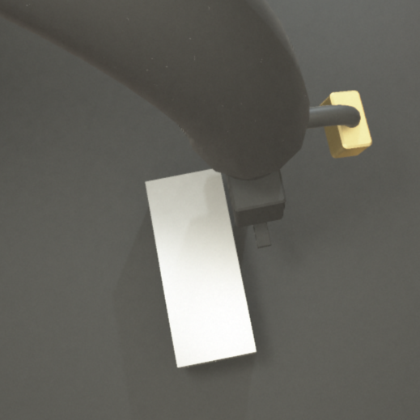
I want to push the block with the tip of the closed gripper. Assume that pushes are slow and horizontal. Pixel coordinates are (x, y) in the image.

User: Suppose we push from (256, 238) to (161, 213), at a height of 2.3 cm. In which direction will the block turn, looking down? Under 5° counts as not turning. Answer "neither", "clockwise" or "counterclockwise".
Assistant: counterclockwise
